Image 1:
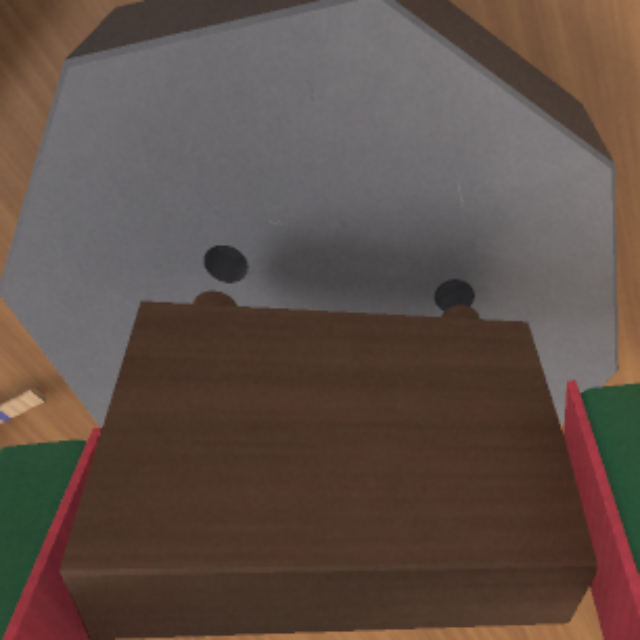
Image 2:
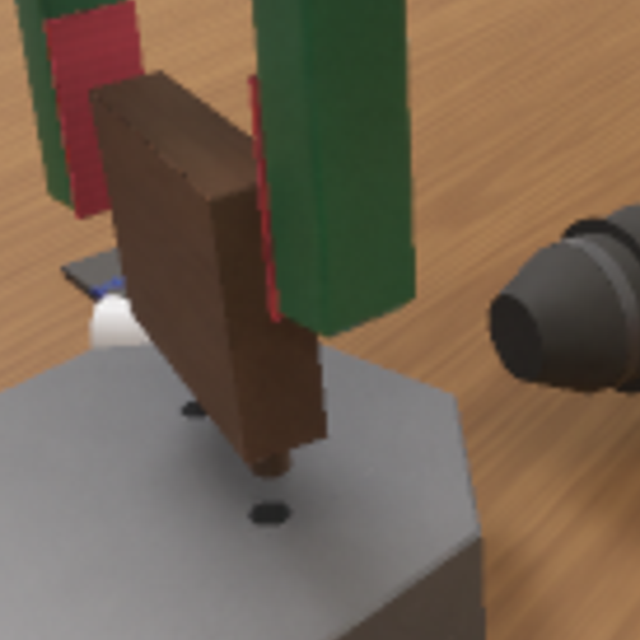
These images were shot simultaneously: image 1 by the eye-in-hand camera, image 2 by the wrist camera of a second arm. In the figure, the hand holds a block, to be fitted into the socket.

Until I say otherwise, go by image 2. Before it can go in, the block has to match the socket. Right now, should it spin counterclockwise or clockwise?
clockwise
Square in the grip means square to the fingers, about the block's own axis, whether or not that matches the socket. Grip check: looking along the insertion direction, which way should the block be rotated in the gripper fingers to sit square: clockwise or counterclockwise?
Counterclockwise
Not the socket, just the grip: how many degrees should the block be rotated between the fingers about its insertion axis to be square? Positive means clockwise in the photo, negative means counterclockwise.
-12.5°
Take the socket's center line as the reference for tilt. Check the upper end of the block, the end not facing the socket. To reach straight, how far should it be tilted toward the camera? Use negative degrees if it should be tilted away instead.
-3.4°
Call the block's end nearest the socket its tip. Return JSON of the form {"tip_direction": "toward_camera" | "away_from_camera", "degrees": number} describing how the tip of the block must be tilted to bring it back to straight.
{"tip_direction": "toward_camera", "degrees": 3.4}
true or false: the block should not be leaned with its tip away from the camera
true
